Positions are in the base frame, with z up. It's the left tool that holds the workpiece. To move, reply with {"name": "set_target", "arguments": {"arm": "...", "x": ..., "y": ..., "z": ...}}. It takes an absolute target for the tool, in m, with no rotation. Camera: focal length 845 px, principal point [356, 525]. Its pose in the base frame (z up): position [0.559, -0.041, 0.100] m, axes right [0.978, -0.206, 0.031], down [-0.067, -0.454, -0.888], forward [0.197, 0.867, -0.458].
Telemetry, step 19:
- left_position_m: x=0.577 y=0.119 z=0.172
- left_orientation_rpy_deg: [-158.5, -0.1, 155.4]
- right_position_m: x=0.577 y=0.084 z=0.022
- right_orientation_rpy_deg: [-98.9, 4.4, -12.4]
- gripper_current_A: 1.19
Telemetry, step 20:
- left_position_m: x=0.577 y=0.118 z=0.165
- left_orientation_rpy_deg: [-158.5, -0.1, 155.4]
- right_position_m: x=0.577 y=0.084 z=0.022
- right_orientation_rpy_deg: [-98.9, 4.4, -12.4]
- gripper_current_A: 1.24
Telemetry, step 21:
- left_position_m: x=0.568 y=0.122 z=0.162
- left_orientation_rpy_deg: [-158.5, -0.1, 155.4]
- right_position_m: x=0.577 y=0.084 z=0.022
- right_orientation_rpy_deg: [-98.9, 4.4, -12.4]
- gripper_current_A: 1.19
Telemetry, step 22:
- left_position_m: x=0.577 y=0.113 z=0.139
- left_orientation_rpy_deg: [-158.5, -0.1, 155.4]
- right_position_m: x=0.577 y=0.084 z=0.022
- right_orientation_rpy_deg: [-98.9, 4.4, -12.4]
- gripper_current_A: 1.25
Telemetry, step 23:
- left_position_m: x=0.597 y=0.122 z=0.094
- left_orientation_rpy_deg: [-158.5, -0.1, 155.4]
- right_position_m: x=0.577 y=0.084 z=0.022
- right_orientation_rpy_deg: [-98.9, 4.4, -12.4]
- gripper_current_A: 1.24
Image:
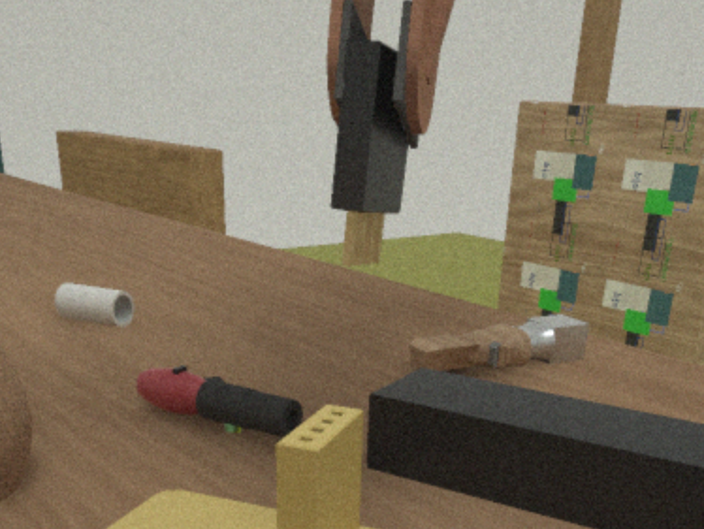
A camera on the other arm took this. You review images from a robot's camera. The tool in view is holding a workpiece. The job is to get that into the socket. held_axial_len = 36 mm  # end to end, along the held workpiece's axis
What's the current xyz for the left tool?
x=0.597 y=0.122 z=0.094

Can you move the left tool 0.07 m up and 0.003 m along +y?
{"name": "set_target", "arguments": {"arm": "left", "x": 0.597, "y": 0.125, "z": 0.164}}
